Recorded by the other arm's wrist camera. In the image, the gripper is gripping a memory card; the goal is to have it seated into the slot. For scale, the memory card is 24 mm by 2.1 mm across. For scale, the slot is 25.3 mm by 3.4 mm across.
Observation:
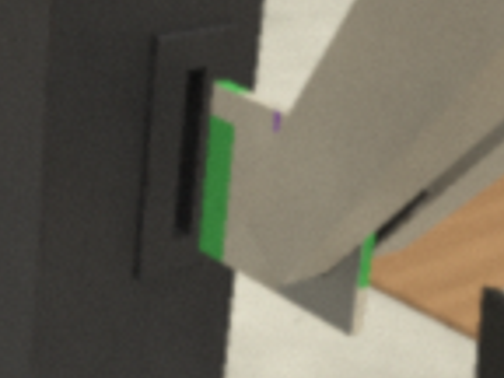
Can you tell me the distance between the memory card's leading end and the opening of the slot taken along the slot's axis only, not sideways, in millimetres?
4.5
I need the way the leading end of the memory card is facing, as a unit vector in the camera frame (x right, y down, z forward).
[-0.54, -0.32, 0.78]
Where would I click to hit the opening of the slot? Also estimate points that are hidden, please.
(189, 155)
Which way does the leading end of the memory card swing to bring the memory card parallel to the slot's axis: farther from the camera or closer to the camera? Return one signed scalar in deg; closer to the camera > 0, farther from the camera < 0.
6
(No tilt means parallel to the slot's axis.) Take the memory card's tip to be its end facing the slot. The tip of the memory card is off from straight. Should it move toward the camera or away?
toward
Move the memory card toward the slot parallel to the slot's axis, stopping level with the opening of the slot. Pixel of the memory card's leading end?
(190, 155)
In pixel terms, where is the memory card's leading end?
(211, 166)
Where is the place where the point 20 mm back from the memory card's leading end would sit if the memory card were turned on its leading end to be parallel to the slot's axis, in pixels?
(315, 217)
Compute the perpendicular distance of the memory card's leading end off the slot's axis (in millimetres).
0.2
